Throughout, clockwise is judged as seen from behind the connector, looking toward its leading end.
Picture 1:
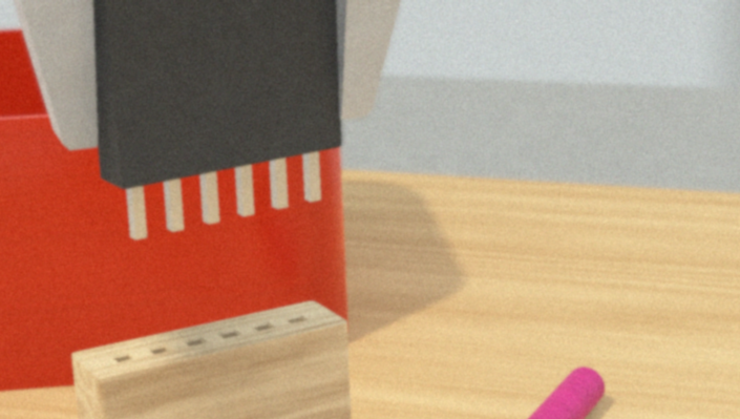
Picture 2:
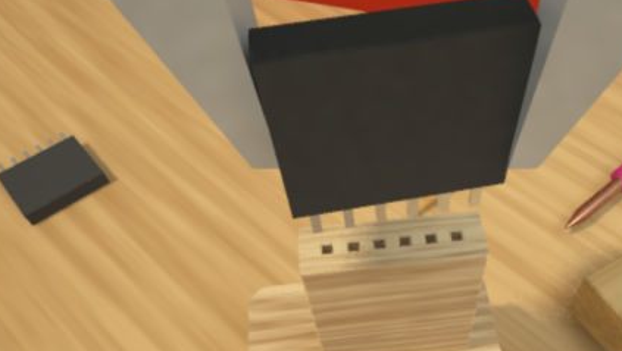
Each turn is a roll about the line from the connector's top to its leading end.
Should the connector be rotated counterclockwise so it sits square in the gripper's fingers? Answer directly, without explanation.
No
